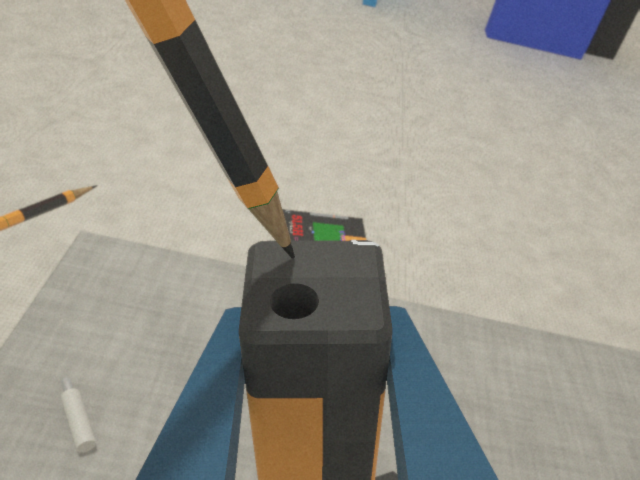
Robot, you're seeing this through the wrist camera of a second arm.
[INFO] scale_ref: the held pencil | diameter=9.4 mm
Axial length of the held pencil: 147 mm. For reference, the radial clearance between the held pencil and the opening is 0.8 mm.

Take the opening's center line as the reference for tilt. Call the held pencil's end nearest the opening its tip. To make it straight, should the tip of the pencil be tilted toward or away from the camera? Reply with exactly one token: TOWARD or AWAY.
TOWARD
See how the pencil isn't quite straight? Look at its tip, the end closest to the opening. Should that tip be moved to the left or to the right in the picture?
Left
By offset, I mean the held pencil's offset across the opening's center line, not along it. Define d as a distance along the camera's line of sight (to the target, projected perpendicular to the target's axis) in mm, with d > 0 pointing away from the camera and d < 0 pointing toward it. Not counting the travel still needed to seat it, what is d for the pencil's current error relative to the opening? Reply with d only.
13.9
